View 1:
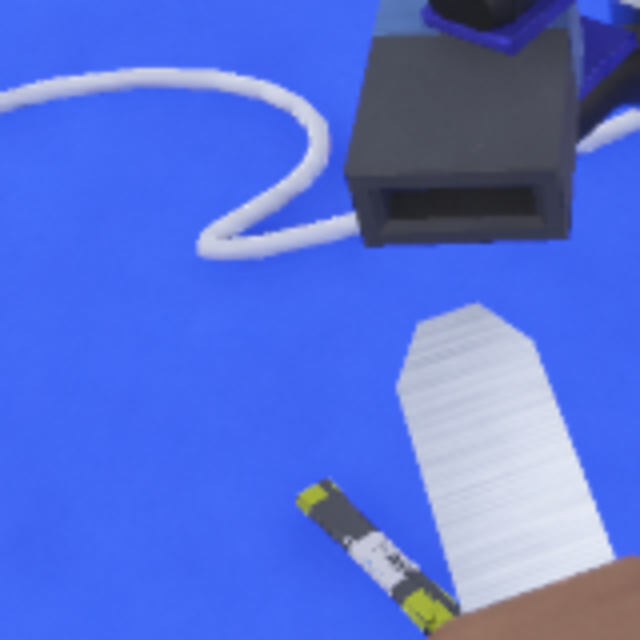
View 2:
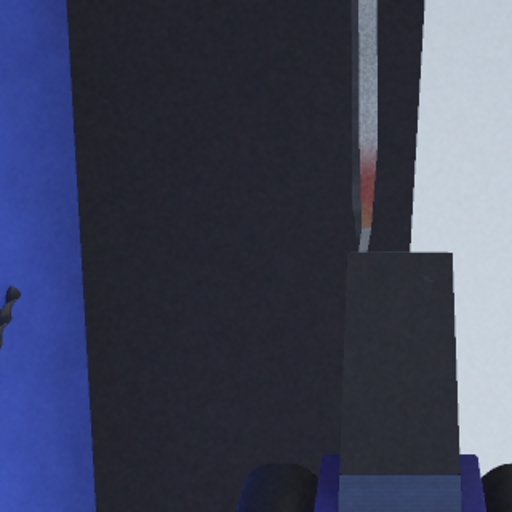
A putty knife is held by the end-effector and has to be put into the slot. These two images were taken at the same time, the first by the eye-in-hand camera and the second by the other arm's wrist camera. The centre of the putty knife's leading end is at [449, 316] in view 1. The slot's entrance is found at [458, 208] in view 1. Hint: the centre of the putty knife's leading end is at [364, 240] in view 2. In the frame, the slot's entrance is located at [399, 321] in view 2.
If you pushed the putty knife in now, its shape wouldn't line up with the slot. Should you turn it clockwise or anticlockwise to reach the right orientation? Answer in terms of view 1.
Turn it clockwise.
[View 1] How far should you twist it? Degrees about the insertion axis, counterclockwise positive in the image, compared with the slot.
-6.1
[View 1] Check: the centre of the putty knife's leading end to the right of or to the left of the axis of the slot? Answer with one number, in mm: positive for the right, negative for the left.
0
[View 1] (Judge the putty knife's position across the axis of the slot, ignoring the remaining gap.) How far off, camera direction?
4 mm too far from the camera.
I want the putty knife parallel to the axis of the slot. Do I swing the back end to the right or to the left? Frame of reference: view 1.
left
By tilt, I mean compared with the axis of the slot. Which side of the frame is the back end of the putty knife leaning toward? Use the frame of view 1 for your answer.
Right
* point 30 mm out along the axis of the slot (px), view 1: [428, 426]
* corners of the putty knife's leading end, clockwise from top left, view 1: [417, 322], [477, 302], [480, 309], [420, 329]
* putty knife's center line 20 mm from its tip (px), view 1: [497, 459]
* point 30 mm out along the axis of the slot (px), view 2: [399, 119]
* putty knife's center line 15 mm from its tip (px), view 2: [363, 115]
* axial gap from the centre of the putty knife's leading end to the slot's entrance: 11 mm
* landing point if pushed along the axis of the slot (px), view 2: [362, 324]
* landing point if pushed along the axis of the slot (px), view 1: [459, 239]
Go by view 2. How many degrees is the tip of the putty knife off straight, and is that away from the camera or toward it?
17.7°, away from the camera
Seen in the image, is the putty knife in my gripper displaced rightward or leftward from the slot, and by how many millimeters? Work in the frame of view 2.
Leftward, 4 mm
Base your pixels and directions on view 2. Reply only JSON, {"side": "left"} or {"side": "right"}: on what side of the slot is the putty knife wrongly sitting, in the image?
{"side": "left"}
